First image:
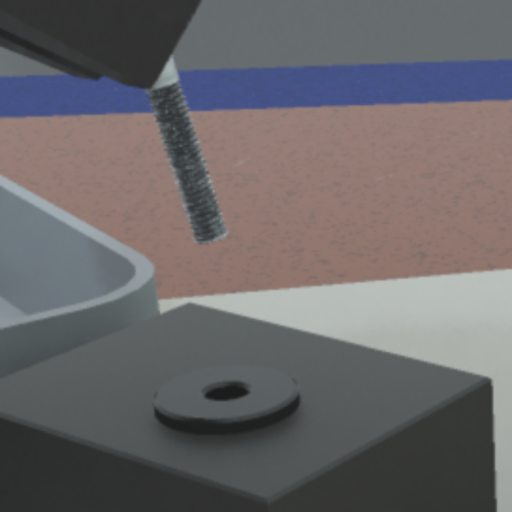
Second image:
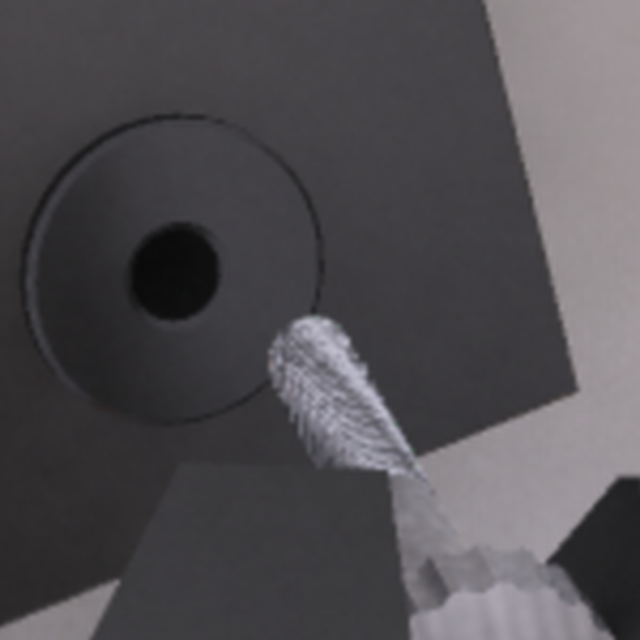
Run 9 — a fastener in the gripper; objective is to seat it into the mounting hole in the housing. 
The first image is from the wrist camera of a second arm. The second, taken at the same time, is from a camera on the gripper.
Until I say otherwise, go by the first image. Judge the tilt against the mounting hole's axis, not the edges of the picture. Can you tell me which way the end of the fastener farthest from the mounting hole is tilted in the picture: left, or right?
Left
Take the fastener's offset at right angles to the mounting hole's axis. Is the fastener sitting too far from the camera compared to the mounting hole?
No
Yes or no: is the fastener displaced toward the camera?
Yes
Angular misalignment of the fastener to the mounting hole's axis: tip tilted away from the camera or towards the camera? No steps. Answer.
Towards
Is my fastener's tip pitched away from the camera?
No.
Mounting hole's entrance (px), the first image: (226, 390)
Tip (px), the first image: (211, 238)
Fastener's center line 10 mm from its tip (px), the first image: (183, 151)
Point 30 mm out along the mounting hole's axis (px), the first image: (197, 136)
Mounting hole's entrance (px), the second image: (178, 277)
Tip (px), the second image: (307, 354)
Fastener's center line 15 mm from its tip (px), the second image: (379, 490)
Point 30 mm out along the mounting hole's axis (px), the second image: (376, 411)
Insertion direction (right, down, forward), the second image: [-0.20, -0.35, 0.92]
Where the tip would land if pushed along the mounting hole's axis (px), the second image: (193, 277)
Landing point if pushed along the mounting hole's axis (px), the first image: (228, 393)
